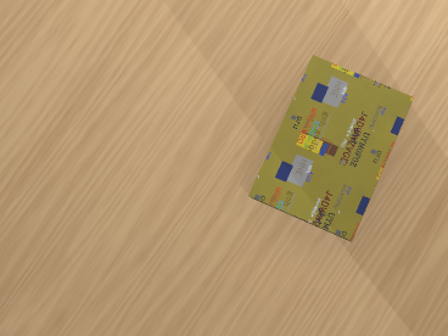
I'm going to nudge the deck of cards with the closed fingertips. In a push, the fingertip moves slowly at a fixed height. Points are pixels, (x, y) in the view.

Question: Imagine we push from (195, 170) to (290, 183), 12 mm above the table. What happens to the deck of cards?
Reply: It slides, and turns counterclockwise by about 20° (seen from above).
